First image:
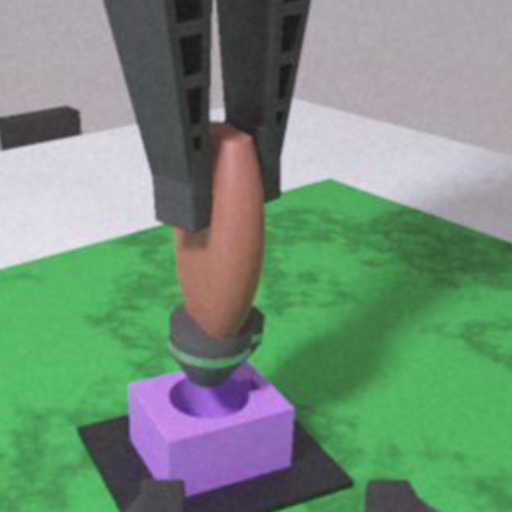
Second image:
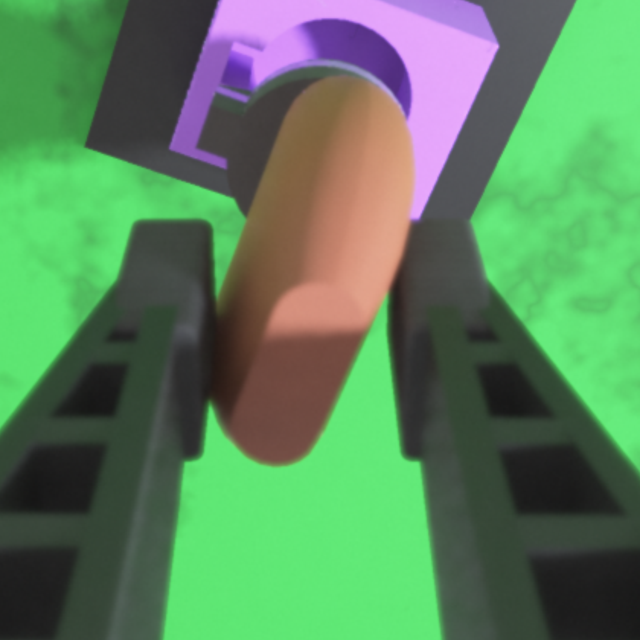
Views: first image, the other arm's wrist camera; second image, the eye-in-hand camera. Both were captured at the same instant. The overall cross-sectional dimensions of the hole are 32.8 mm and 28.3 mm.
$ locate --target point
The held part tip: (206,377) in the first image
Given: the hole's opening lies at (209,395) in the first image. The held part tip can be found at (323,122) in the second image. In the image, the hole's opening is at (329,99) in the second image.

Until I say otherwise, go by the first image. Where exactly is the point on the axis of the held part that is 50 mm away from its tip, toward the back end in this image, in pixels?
(216,244)
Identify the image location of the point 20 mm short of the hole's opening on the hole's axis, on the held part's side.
(209,345)
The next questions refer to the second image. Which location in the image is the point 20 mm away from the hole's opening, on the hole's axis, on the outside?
(329,141)
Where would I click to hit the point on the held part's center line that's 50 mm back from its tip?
(311,238)
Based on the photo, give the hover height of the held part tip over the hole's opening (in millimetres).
6.2 mm
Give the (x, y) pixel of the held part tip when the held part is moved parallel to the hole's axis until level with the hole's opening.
(323,110)
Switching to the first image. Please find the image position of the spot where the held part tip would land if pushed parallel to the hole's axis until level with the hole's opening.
(206,391)
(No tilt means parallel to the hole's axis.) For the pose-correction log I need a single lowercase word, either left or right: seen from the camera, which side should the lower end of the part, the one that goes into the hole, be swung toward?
right
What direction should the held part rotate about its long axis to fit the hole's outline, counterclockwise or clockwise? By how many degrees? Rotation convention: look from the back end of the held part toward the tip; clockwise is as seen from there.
clockwise, 0.3°
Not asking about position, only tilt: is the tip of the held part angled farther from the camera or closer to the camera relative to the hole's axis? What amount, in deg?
farther, 0.8°
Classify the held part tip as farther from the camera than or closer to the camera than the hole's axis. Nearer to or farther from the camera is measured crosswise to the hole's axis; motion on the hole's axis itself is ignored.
farther
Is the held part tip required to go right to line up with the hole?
yes
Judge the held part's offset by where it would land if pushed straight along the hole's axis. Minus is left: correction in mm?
0.8 mm
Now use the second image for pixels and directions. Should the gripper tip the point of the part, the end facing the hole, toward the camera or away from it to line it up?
Toward the camera
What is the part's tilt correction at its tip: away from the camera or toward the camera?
The tip needs 3.0° toward the camera.
